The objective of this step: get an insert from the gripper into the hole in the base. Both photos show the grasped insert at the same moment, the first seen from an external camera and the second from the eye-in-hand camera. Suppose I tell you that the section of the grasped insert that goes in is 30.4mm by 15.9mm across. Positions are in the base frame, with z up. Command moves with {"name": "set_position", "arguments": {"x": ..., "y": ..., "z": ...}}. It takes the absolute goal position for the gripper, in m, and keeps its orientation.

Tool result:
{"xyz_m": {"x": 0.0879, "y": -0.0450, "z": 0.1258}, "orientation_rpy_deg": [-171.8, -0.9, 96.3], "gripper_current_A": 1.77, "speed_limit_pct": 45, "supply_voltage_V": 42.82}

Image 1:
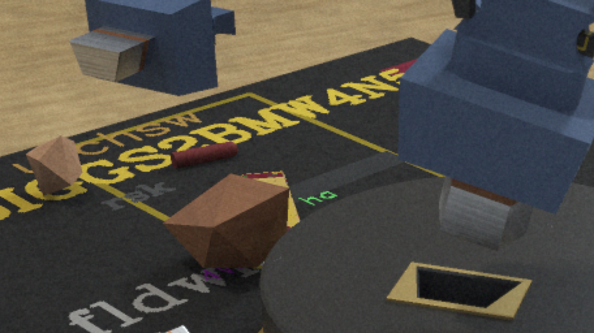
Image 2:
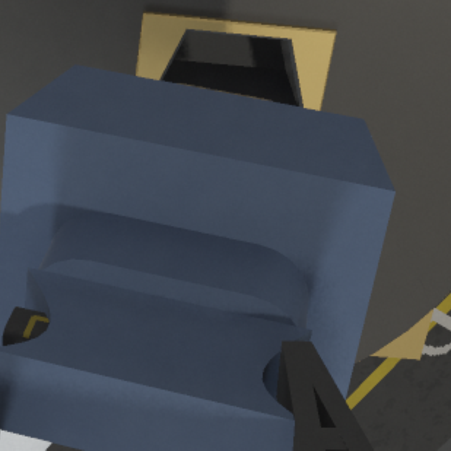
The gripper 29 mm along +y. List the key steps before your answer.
Now at {"x": 0.0879, "y": -0.0450, "z": 0.1258}
Move by {"x": 0.0000, "y": 0.0290, "z": 0.0000}
x: 0.0879 + 0.0000 = 0.0879
y: -0.0450 + 0.0290 = -0.0160
z: 0.1258 + 0.0000 = 0.1258
Final answer: {"name": "set_position", "arguments": {"x": 0.0879, "y": -0.0160, "z": 0.1258}}
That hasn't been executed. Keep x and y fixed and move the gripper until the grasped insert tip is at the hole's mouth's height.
{"name": "set_position", "arguments": {"x": 0.0879, "y": -0.0450, "z": 0.1043}}
